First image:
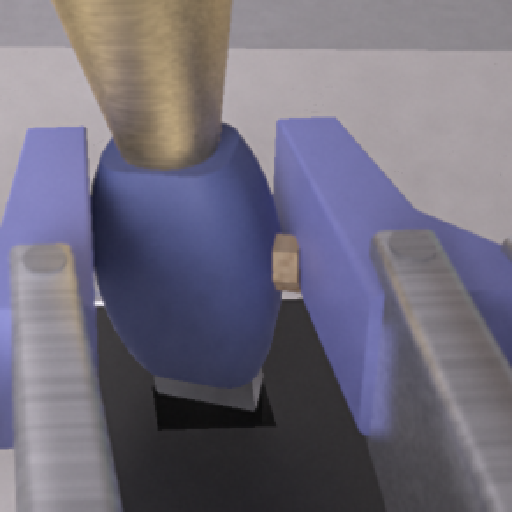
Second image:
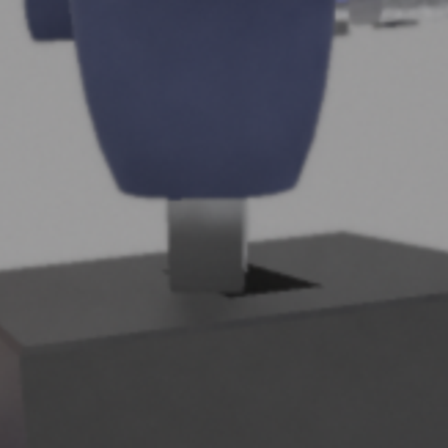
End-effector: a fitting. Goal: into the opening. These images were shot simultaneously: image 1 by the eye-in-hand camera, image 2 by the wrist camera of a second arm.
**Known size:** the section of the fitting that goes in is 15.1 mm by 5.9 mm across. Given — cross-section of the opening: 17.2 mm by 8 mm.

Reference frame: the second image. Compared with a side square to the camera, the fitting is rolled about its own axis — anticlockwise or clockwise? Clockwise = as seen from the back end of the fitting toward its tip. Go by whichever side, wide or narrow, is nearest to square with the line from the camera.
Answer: Clockwise

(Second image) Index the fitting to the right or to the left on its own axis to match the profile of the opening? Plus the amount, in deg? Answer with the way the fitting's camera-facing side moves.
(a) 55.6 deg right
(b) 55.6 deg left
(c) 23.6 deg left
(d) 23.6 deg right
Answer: d

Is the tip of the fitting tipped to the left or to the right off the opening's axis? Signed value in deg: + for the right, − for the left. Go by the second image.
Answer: -2.5

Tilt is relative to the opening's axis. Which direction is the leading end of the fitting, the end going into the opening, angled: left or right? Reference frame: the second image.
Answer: left

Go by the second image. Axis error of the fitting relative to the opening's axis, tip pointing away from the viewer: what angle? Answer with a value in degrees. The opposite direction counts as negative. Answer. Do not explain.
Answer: 8.1

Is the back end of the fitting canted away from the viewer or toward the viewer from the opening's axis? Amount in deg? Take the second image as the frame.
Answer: Toward, 8.1 deg

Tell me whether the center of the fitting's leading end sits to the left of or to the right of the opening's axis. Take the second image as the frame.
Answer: Left

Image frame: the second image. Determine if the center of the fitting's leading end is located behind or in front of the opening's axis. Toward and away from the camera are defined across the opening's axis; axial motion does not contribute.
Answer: In front

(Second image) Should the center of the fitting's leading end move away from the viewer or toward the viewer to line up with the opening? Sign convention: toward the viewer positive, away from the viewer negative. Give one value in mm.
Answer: -1

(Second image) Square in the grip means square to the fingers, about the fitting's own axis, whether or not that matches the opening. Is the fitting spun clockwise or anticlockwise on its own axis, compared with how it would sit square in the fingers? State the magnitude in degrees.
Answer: Clockwise, 23.6 deg
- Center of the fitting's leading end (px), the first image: (209,386)
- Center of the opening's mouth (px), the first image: (212,405)
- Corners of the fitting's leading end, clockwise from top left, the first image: (169,364), (260,380), (253,410), (159,392)
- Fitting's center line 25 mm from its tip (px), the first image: (186,249)
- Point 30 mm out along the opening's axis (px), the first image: (216,234)
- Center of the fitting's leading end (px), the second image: (211,266)
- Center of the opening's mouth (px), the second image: (237,278)
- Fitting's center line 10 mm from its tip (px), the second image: (208,149)
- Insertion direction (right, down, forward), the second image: [0.08, 0.99, 0.12]
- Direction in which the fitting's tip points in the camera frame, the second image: [0.05, 0.96, 0.26]
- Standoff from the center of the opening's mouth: 1 mm
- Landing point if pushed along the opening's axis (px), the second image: (212,281)
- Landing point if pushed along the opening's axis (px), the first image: (209,393)
